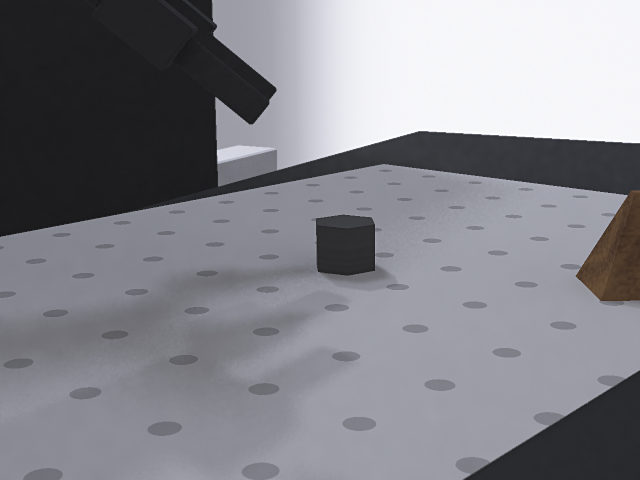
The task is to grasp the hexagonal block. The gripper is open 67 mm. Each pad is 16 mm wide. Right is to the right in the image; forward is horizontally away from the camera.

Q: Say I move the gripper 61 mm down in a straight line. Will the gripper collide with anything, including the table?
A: No.
